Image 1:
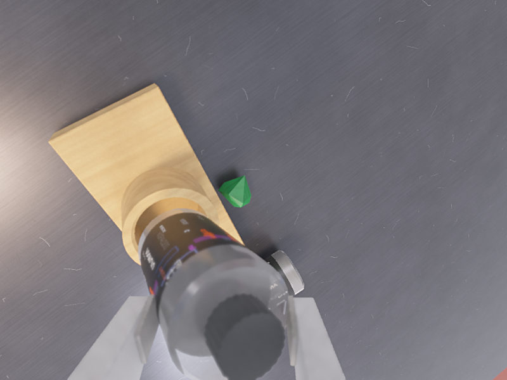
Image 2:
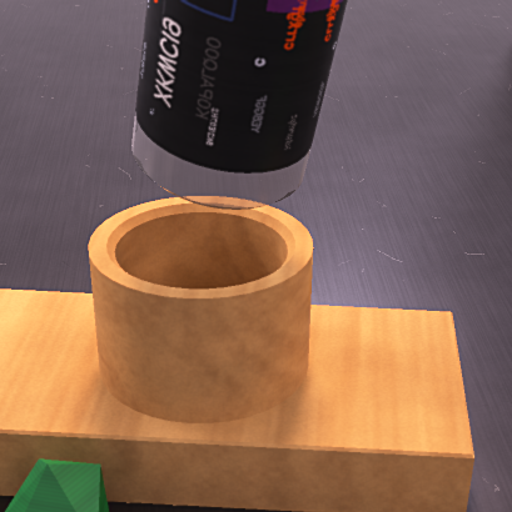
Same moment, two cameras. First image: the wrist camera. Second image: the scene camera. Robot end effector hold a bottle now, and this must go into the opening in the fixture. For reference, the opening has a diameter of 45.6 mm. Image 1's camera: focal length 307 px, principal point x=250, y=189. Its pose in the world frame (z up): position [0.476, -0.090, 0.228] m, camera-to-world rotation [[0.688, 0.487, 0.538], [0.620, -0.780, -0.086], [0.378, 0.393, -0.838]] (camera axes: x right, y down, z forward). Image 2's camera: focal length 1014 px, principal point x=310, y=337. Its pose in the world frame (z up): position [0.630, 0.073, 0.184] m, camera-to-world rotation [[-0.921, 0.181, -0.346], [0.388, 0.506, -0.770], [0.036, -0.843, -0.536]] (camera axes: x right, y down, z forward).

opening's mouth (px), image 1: x=173, y=231
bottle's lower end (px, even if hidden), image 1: x=179, y=245
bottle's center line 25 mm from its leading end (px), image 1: x=191, y=262
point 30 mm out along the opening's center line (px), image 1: x=183, y=260
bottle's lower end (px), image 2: x=218, y=162
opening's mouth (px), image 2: x=201, y=242
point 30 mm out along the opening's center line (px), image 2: x=199, y=134
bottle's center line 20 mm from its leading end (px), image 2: x=230, y=91
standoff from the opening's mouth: 23.5 mm
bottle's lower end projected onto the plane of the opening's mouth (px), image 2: x=219, y=246
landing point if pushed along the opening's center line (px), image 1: x=172, y=224

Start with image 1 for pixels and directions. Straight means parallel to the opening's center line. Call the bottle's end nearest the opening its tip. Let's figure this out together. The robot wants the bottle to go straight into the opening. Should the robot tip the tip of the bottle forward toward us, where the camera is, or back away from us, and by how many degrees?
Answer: Forward toward us, 12 degrees.

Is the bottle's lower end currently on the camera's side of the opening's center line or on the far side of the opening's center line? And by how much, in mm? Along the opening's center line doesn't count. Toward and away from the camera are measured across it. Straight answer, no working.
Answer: 5.1 mm to the camera's side

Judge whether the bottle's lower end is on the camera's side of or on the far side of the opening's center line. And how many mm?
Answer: 5.1 mm to the camera's side

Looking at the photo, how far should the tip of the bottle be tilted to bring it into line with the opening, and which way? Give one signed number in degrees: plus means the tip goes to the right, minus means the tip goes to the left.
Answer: 7°
